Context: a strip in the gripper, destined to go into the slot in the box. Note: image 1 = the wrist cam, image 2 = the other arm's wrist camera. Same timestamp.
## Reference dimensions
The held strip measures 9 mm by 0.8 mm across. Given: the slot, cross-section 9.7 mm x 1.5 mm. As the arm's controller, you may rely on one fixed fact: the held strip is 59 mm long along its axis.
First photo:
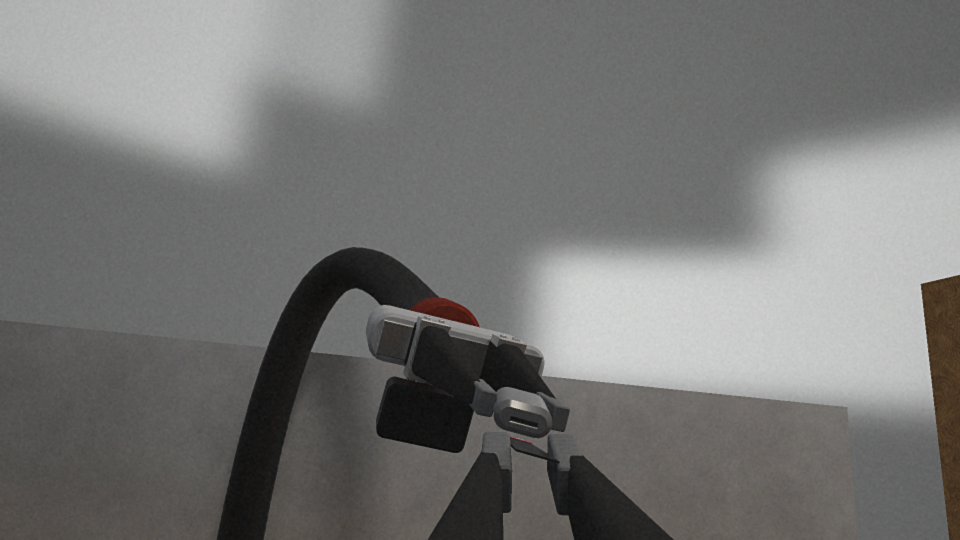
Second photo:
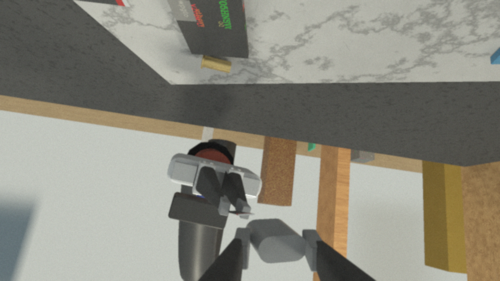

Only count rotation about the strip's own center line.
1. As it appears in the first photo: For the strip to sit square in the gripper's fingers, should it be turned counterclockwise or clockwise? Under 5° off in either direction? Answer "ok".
Counterclockwise
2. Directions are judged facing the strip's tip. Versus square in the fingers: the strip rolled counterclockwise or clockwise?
Counterclockwise
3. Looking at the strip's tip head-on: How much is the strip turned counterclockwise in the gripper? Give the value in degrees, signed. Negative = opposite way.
14
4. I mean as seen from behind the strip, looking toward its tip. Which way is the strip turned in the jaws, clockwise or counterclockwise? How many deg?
14° clockwise
